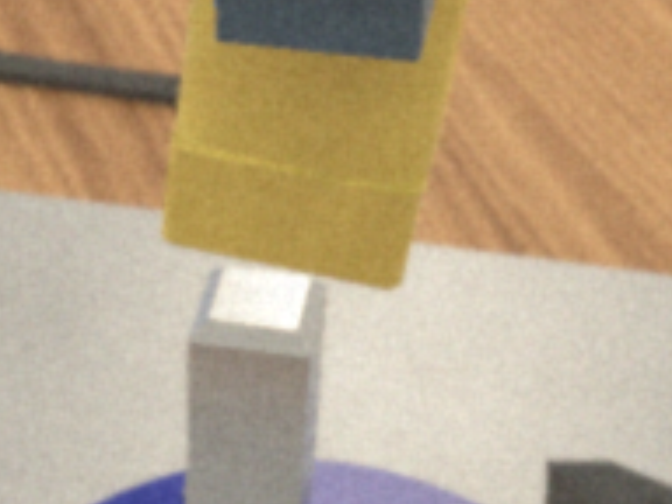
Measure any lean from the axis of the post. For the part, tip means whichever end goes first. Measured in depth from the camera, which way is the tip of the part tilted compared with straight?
Toward the camera

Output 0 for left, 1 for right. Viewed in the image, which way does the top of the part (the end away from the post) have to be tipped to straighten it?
0

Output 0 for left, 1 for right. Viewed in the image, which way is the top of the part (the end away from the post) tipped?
1

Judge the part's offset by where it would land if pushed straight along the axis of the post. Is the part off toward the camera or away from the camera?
toward the camera

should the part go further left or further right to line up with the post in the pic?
further left
